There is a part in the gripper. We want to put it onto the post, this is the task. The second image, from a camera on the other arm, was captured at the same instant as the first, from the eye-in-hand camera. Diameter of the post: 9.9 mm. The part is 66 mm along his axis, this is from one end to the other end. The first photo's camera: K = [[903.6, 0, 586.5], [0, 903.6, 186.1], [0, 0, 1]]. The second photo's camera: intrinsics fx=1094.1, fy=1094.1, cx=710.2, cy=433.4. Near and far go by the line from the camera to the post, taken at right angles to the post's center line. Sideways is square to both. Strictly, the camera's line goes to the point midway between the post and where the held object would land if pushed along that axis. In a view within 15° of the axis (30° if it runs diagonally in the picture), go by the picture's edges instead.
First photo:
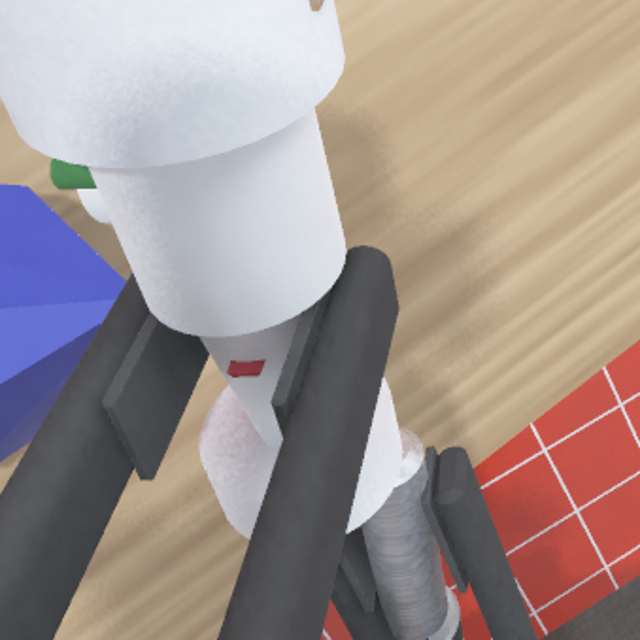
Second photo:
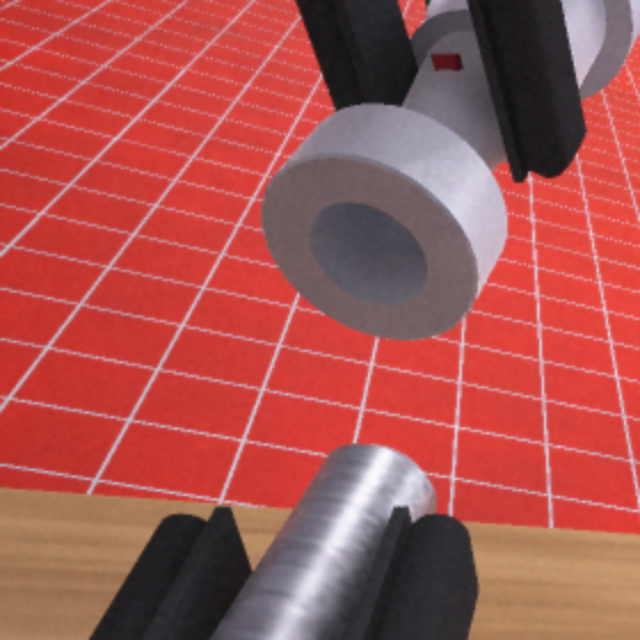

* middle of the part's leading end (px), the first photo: [313, 468]
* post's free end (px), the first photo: [383, 448]
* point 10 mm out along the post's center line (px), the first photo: [373, 398]
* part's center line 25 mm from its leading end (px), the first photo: [261, 306]
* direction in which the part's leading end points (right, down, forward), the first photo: [0.01, 0.79, 0.61]
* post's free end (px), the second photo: [388, 473]
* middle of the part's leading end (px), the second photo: [368, 255]
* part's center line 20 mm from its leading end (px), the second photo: [448, 138]
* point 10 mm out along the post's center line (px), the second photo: [432, 395]
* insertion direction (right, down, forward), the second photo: [-0.20, 0.68, -0.71]
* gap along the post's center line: 14 mm
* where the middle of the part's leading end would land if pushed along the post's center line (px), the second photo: [295, 353]
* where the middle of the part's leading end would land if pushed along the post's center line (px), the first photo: [333, 538]

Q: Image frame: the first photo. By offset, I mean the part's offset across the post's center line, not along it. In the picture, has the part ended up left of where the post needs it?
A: Yes

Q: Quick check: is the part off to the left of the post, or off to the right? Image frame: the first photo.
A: It's off to the left.

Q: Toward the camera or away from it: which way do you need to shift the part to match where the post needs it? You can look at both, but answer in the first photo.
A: Away

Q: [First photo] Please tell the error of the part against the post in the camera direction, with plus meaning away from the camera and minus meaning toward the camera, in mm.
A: -10 mm

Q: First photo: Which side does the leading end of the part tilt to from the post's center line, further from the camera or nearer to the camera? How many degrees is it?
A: 1 degree further

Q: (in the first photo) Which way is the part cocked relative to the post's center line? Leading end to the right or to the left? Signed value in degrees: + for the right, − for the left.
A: +1
